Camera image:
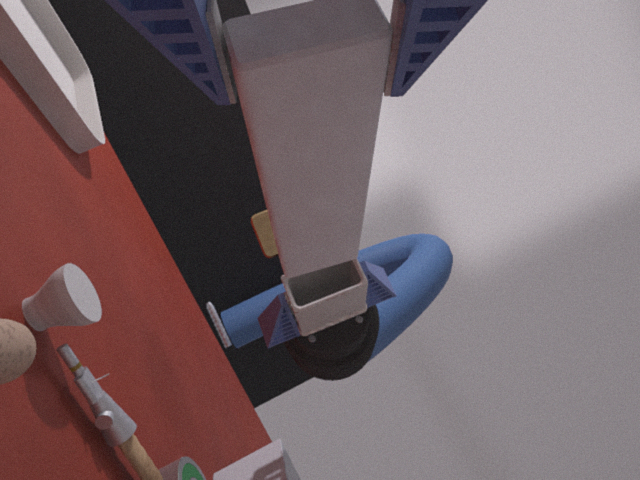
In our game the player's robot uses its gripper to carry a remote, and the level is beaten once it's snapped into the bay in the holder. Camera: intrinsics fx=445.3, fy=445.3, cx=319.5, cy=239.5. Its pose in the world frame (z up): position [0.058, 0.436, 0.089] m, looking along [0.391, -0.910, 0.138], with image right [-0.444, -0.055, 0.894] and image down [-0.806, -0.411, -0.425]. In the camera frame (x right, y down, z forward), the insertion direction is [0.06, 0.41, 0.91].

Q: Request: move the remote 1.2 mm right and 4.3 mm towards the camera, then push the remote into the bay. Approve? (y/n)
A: No. Swing the remote's tail end 2° left, pivoting on its tip. Turn it 4° counterclockwise, as seen from its tail end. Then make that move, and guide it straight in.

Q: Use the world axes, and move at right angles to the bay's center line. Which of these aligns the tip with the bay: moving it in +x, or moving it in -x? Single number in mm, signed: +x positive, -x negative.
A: -4.5

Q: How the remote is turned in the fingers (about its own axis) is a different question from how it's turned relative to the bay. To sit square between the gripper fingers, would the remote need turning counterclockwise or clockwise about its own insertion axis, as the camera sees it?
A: Clockwise

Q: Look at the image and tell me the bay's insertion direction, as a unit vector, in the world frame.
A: [0.00, -1.00, 0.00]

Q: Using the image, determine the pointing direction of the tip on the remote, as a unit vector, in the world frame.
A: [0.00, -1.00, -0.04]

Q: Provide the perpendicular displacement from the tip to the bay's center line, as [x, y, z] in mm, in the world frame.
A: [-4.5, 0.0, -0.2]

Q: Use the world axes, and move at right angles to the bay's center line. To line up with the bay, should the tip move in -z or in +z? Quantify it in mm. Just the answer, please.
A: -z, 0.2 mm

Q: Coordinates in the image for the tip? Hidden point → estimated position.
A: [317, 254]

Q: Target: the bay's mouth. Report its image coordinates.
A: [324, 280]

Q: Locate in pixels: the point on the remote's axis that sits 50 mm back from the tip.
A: [315, 203]

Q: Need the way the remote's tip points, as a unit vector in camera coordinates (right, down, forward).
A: [0.02, 0.43, 0.90]

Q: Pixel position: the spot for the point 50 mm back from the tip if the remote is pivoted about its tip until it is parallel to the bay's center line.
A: [310, 205]

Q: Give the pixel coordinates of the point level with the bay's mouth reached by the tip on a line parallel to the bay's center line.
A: [320, 272]
